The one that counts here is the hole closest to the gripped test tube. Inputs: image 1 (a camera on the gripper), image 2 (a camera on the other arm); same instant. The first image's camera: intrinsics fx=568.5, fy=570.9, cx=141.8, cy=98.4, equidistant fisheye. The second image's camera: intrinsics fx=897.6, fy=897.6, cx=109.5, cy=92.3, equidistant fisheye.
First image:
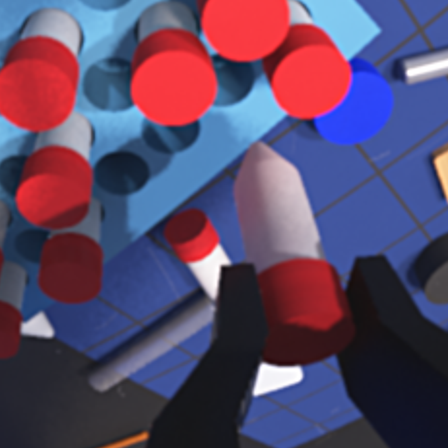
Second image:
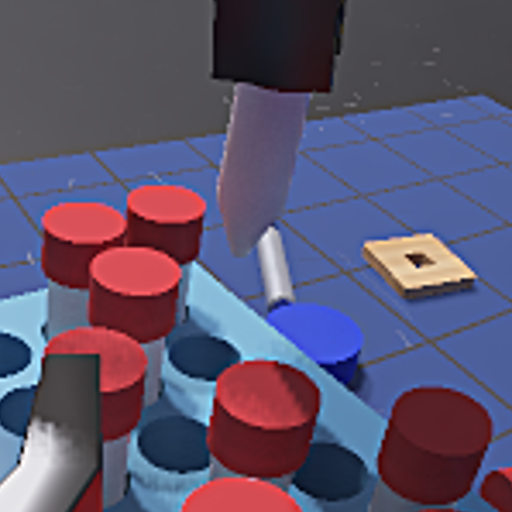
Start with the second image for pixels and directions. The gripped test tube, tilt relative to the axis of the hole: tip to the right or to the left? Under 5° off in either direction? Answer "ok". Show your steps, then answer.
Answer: Tip at (239, 253)
30 mm back along its center line: (265, 132)
If it were straight, that would be at (256, 131)
The difference has a component of 8.4 px to the right
At about 4.73 px/mm, that's 8.4 / 4.73 = 1.8 mm
Its rear end leans asin(1.8 / 30) = 3° that way, so its tip points to the left
Answer: ok
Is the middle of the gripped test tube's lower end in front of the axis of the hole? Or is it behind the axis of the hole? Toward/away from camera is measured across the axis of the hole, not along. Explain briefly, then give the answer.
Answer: The second image: tip at (239, 253), hole at (205, 357)
The first image: tip at (256, 147), hole at (224, 80)
Let g be the gap along the axis, d the offset away from the second image's camera, and s the offset to the right in the second image
s ≈ 4.1 mm
In the second image it looks 24.2 mm out along the axis: 0.79 g + 0.61 d - 0.01 s = 24.2
In the first image it looks 3.3 mm across the axis (right is positive): 0.98 d - 0.19 s = 3.3
Solving: g = 27.5 mm, d = 4.2 mm
Answer: Behind
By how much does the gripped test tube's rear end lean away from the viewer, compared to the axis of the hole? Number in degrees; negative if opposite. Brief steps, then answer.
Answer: If it were straight, the gripped test tube would be seen about 59° from end-on
It's seen about 59° from end-on
Its rear end leans 59 - 59 = 0°
Answer: 0
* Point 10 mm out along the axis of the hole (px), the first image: (229, 98)
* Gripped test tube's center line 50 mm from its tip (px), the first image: (299, 318)
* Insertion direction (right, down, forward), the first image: [-0.01, -0.51, 0.86]
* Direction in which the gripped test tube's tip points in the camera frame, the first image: [-0.01, -0.56, 0.83]
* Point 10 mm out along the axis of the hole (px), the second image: (210, 323)
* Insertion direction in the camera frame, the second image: [-0.06, 0.93, 0.36]
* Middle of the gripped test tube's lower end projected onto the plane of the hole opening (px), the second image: (223, 349)
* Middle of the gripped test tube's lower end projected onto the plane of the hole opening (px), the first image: (239, 91)
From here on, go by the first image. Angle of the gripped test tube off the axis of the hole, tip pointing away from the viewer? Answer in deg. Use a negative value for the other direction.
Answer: -3
